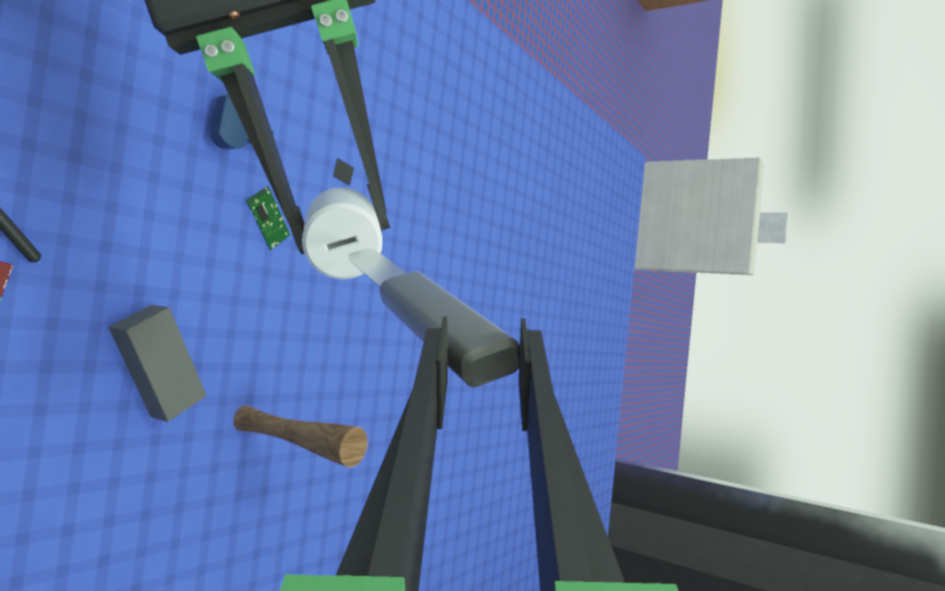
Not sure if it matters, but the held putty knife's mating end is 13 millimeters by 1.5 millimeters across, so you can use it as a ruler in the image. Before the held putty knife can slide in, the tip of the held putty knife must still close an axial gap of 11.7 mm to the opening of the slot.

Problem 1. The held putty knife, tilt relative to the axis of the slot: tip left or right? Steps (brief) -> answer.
Tip at [357, 251]
50 mm back along its center line: [390, 278]
If it were straight, that would be at [361, 287]
The difference has a component of 28.8 px right
At about 2.54 px/mm, that's 28.8 / 2.54 = 11.3 mm
Its back end leans asin(11.3 / 50) = 13° that way, so its tip points left
Final answer: left
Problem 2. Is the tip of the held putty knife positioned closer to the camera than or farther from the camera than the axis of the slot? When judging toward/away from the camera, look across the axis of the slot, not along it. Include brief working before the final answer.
Tip at [357, 251], slot at [341, 243]
Gap along the axis ≈ 11.7 mm
Pushed straight in, it lands at [356, 244]
Its miss has a component of 1.9 px farther from the camera
Scale that way ≈ 2.01 px/mm
Offset = 1.9 / 2.01 = 0.9 mm
Final answer: farther
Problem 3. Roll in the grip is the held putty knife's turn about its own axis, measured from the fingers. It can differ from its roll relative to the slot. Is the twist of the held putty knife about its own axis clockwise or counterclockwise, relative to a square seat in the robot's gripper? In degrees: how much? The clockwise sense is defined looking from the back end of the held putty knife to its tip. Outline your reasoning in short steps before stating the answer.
Across its tip, its midline runs from [348, 254] to [366, 249]
Square in the fingers, that would run from [348, 252] to [367, 250]
So it's rolled about 11° counterclockwise
Final answer: 11° counterclockwise
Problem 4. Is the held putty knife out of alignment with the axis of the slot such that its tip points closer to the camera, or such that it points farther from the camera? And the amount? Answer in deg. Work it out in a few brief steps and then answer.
Tip at [357, 251]
50 mm back along its center line: [390, 278]
If it were straight, that would be at [361, 287]
The difference has a component of 6.2 px closer to the camera
At about 2.38 px/mm, that's 6.2 / 2.38 = 2.6 mm
Its back end leans asin(2.6 / 50) = 3° that way, so its tip points farther from the camera
Final answer: 3° farther
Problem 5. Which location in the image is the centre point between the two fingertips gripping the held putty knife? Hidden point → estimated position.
[483, 349]
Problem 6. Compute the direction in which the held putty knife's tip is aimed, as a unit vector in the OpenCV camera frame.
[-0.41, -0.27, 0.87]
